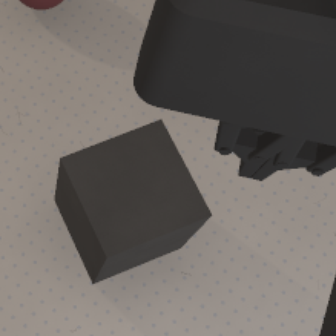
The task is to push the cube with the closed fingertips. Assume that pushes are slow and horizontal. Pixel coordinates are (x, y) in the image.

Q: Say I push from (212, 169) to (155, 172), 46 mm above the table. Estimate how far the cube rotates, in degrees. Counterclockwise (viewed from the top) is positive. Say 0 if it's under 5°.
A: 28
